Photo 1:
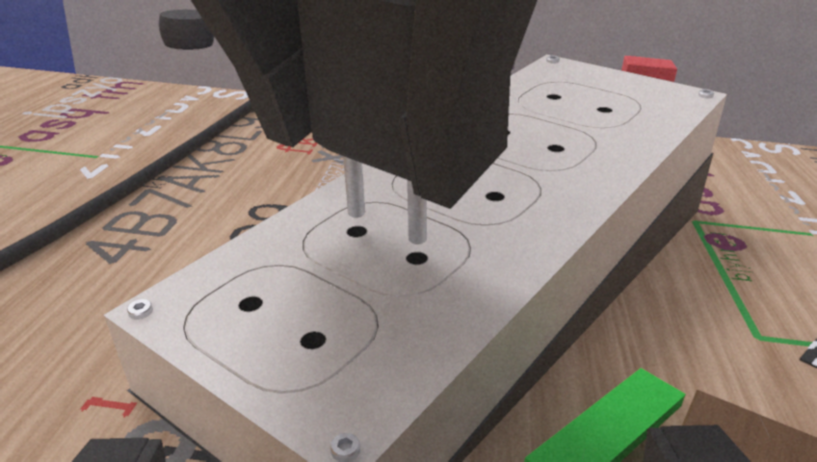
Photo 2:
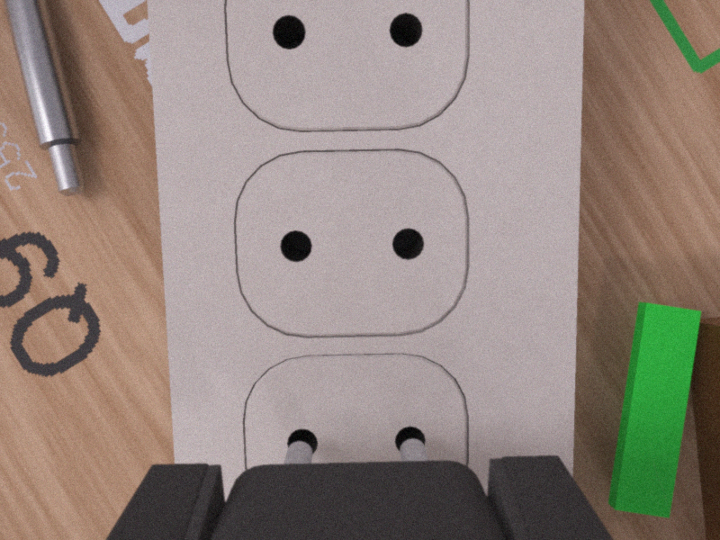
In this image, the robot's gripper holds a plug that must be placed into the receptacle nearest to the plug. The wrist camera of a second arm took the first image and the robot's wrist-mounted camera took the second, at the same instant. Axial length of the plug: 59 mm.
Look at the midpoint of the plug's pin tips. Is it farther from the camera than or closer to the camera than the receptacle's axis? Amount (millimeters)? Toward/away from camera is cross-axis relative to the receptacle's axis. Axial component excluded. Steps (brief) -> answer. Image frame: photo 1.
Photo 1: tip at (386, 227), receptacle at (386, 244)
Photo 2: tip at (356, 451), receptacle at (356, 442)
Let g be the gap along the axis, d the offset away from photo 1's camera, and s the offset to the right in photo 1
s ≈ 0.3 mm
In photo 1 it looks 4.2 mm out along the axis: 0.82 g + 0.58 d = 4.2
In photo 2 it looks 1.5 mm out along the axis: 0.38 g - 0.69 d - 0.61 s = 1.5
Solving: g = 4.9 mm, d = 0.3 mm
Final answer: farther, 0.3 mm

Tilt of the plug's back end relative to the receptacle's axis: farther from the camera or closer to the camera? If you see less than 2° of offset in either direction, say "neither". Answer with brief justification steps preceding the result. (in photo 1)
If it were straight, the plug would be seen about 56° from end-on
It's seen about 56° from end-on
Its back end leans 56 - 56 = 0°
Final answer: neither
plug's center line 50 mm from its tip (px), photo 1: (376, 17)
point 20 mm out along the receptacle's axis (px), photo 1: (382, 172)
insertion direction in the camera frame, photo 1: [0.02, 0.82, 0.57]
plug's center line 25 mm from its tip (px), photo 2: (356, 529)
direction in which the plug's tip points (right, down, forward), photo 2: [-0.01, -0.13, 0.99]
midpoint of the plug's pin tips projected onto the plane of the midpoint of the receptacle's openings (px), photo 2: (356, 439)
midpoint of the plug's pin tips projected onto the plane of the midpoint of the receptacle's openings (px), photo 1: (387, 243)

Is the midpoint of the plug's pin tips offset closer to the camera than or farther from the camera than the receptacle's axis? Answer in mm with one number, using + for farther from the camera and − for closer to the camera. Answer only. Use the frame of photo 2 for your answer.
-0.4
